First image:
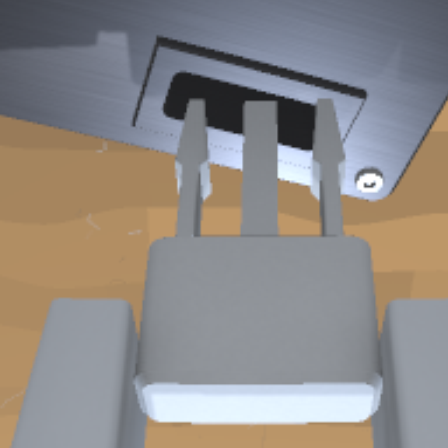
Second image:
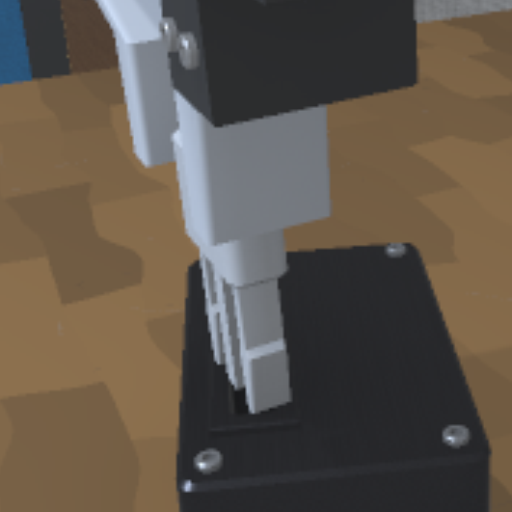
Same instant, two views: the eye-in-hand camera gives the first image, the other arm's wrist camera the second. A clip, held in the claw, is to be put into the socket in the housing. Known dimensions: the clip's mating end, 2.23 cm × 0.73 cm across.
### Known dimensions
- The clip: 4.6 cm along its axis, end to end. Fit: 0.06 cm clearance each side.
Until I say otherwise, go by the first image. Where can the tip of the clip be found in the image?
[261, 118]
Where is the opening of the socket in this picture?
[247, 112]
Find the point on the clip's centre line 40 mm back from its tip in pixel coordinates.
[259, 359]
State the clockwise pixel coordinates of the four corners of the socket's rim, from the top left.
[174, 69], [336, 110], [314, 153], [159, 115]
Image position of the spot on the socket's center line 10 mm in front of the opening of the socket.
[247, 160]
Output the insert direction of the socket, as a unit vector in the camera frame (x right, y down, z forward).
[-0.01, -0.72, 0.69]
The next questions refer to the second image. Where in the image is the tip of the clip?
[251, 379]
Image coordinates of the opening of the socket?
[252, 375]
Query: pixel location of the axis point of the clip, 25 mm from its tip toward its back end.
[235, 257]
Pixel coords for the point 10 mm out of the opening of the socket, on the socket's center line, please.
[248, 328]
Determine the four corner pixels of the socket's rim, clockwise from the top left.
[228, 343], [272, 339], [278, 410], [229, 415]
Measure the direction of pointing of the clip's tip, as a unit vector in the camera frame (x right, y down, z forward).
[0.06, 0.91, 0.42]
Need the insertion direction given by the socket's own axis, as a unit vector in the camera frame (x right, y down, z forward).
[0.02, 0.91, 0.42]
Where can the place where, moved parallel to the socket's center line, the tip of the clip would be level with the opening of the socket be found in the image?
[252, 381]
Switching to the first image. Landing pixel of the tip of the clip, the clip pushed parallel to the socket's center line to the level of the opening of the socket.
[261, 116]
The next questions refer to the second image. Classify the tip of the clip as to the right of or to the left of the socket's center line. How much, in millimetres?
left, 0.2 mm
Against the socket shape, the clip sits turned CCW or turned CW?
CCW
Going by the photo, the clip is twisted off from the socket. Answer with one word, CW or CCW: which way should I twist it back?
CW
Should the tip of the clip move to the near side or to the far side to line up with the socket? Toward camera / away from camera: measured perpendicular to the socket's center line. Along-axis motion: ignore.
far side
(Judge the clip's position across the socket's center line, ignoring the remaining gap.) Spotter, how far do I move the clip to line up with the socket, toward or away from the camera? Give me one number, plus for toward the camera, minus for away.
-2.0 mm
